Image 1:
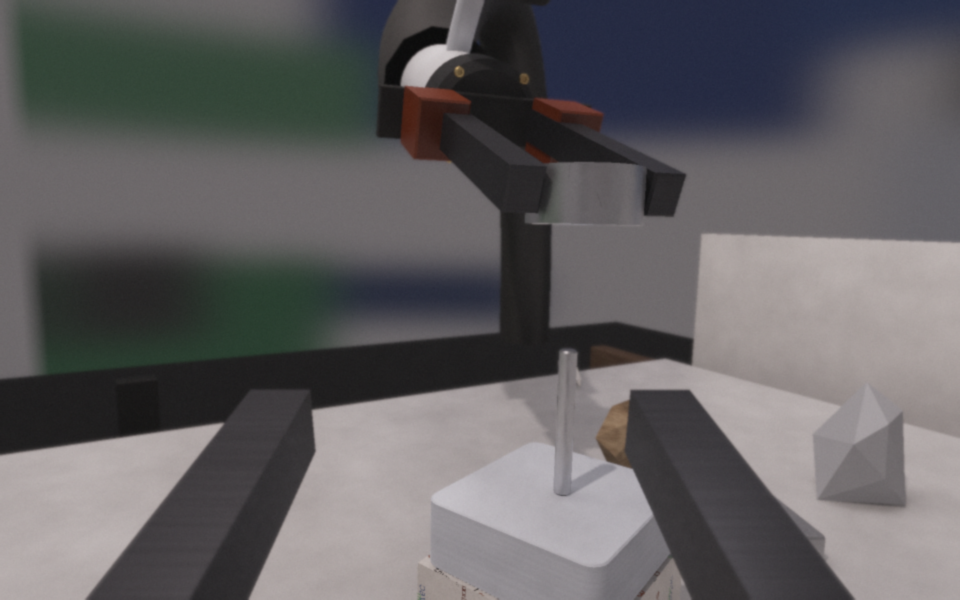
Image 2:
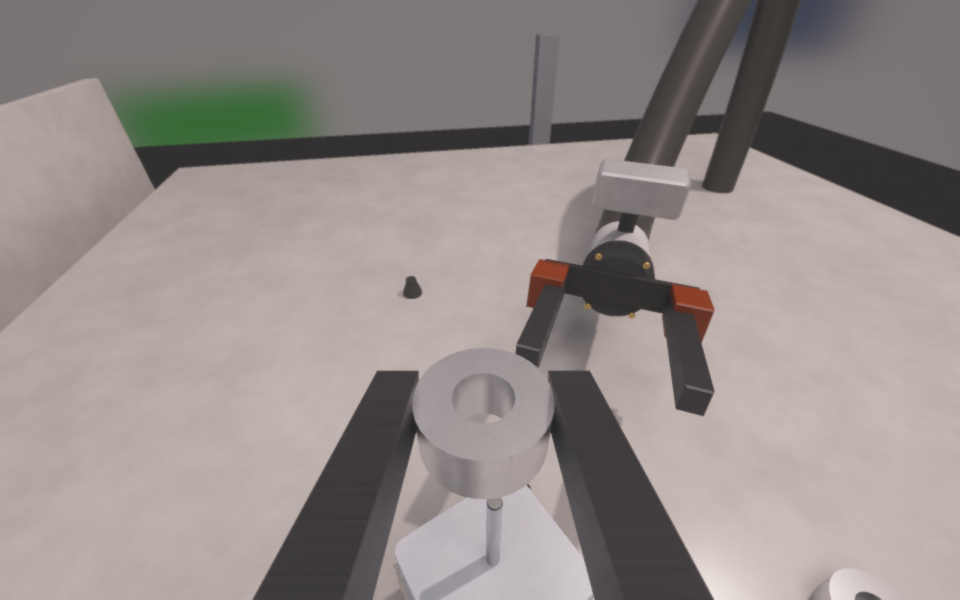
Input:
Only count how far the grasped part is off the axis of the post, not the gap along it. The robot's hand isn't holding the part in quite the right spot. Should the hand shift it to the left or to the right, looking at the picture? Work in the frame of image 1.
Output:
It should shift it to the left.
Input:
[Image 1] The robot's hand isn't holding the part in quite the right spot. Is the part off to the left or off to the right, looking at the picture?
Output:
It's off to the right.
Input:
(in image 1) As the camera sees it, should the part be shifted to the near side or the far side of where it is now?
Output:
the near side
